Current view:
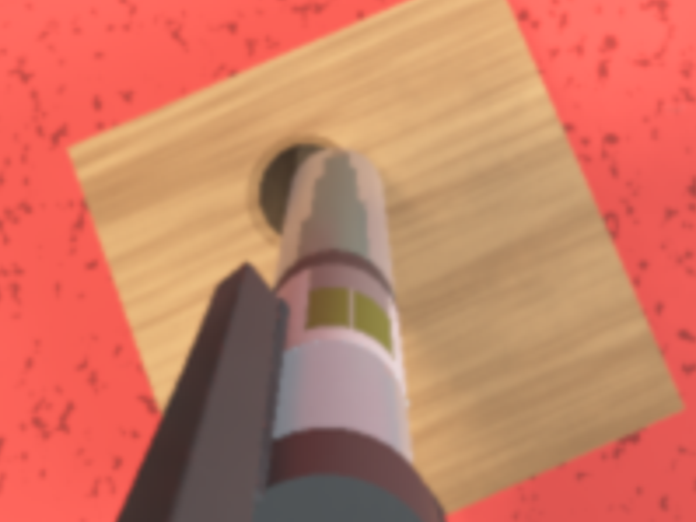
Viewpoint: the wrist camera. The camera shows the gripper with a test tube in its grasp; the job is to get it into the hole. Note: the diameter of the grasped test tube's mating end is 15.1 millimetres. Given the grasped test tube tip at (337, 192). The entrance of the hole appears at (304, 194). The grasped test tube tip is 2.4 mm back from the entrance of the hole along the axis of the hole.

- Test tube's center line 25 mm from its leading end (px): (334, 246)
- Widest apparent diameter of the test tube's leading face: 84 px
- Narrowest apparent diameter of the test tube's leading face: 81 px
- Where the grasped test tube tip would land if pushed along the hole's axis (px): (338, 189)
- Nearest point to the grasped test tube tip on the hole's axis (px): (302, 197)
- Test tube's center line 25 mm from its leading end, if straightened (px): (316, 221)

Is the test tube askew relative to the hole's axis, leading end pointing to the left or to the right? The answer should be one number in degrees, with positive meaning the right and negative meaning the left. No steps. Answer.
-6

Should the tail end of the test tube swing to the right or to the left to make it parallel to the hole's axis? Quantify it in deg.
Left, 6°

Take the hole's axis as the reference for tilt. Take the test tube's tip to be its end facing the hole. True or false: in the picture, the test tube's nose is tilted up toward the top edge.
True

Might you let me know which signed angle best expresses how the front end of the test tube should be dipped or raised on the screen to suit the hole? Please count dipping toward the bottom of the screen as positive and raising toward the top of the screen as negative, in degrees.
+8°
